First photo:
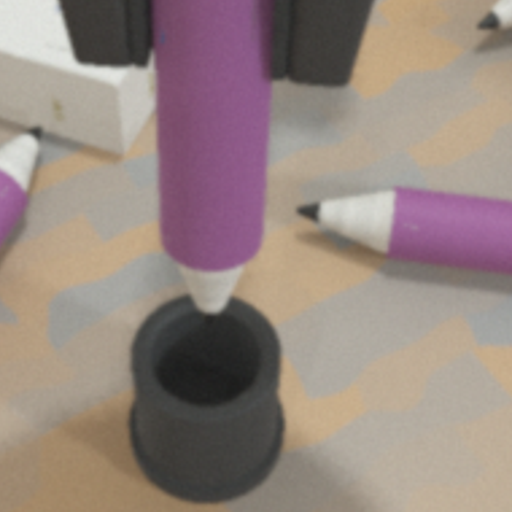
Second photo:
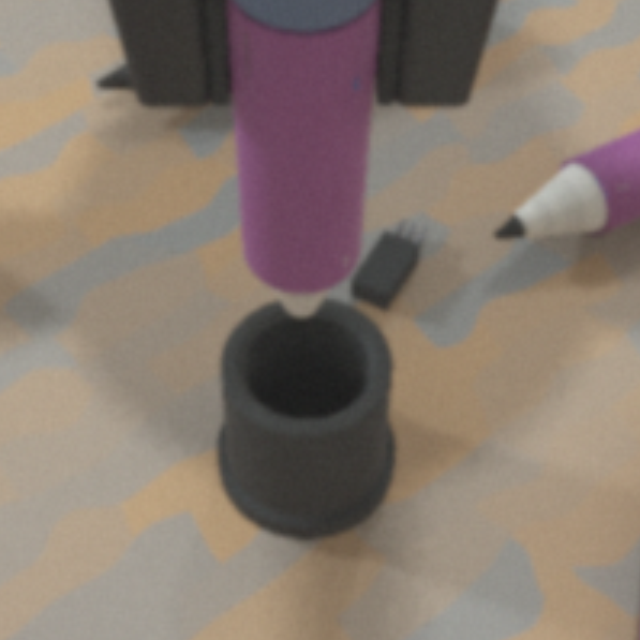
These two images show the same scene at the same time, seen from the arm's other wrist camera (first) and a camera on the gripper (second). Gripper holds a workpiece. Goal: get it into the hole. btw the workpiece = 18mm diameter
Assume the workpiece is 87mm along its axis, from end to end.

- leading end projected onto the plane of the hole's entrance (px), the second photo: (301, 360)
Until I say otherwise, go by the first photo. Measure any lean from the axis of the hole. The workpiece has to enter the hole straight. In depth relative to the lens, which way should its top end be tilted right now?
Toward the lens
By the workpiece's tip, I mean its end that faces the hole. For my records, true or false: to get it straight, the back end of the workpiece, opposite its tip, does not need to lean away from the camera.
True
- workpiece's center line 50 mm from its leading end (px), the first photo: (213, 110)
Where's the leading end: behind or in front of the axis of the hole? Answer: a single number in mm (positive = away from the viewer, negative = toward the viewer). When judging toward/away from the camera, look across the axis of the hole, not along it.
-0.5
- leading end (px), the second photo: (301, 320)
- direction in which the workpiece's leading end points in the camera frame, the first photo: [-0.01, 0.73, 0.68]
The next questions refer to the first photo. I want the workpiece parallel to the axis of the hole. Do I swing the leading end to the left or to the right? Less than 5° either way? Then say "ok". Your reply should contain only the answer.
ok
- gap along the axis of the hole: 11.5 mm
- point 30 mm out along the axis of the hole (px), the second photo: (307, 249)
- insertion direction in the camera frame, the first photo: [0.00, 0.64, 0.77]
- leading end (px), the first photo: (210, 322)
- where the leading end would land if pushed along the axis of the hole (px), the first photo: (210, 355)
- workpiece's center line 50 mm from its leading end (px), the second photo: (302, 131)
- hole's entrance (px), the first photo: (206, 352)
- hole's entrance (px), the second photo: (306, 362)
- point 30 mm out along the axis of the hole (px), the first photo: (205, 260)
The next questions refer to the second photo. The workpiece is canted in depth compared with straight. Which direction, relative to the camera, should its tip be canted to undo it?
Toward the camera
